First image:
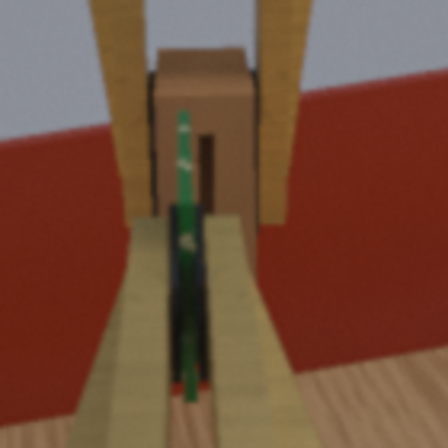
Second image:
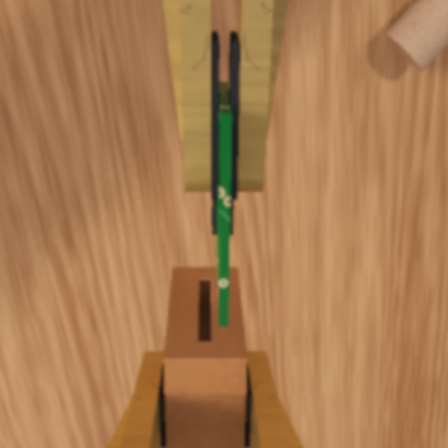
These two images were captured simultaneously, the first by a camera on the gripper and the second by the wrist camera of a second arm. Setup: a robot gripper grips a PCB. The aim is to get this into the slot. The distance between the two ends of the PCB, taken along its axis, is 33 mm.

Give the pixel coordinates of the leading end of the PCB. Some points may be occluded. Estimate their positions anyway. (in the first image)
(185, 197)
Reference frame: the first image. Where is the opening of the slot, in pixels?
(207, 219)
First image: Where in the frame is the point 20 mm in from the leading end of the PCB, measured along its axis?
(187, 259)
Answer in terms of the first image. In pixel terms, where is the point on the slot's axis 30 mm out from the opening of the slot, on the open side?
(213, 319)
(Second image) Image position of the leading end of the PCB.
(222, 293)
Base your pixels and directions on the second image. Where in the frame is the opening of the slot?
(205, 307)
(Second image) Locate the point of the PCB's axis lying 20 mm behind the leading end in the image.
(223, 179)
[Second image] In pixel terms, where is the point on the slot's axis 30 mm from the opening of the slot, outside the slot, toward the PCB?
(205, 141)
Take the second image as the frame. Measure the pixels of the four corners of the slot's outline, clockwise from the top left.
(199, 278), (211, 278), (212, 340), (198, 340)
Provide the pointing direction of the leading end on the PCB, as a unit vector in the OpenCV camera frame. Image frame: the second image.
[0.00, 0.87, 0.49]
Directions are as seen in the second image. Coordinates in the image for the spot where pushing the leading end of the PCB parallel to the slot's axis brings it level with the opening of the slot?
(221, 321)
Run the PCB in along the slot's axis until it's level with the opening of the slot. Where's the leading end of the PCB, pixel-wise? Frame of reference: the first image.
(185, 182)
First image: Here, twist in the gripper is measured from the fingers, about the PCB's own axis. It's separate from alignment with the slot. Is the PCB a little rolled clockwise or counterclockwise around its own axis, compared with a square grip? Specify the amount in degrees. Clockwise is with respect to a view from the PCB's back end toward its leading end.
0 deg
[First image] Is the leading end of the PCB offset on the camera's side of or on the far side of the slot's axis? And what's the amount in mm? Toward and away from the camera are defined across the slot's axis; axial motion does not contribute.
6 mm to the camera's side
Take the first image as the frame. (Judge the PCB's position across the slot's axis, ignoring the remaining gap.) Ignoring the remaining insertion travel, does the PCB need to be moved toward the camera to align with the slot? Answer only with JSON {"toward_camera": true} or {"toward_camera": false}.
{"toward_camera": false}
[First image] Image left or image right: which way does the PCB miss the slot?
Image left
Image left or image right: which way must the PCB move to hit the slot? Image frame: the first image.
Image right
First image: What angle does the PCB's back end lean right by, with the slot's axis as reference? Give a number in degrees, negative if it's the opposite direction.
0
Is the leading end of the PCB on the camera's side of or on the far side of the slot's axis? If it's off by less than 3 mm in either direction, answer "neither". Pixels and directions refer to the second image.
Camera's side
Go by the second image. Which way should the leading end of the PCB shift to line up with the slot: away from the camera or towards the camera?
Away
